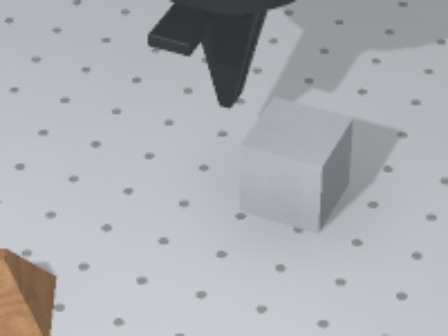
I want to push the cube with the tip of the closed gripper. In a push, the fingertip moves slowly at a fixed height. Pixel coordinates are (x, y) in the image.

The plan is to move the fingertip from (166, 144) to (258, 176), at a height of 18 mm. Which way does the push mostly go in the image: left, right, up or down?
right

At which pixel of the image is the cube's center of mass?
(296, 164)

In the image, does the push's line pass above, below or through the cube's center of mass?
Below it

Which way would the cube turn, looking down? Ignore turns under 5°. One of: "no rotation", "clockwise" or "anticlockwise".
anticlockwise
